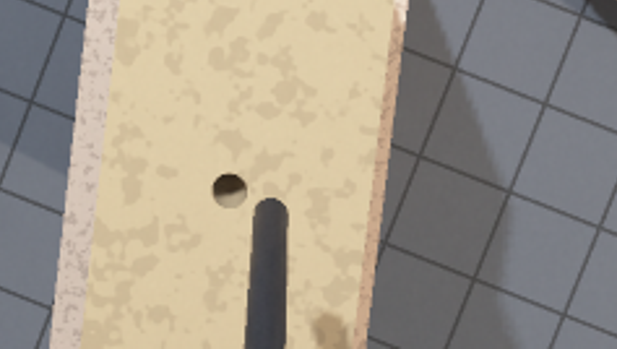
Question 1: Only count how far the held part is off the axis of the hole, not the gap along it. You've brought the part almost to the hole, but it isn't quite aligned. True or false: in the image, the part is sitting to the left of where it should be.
False
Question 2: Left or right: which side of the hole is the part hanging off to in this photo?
right
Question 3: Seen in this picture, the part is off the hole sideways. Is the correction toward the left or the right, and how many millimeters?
Toward the left, 5.2 mm
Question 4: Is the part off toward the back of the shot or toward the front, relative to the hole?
Toward the front
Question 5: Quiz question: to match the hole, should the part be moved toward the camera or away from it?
Away from it
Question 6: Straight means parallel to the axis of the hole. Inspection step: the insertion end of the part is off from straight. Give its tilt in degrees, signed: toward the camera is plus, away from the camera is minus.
4°
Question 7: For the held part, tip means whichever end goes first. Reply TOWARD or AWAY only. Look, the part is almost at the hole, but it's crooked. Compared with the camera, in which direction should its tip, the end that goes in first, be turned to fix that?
AWAY
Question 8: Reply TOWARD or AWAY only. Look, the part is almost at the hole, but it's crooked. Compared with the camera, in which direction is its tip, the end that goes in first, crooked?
TOWARD
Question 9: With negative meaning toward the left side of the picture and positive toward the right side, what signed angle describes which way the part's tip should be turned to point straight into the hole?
-3°
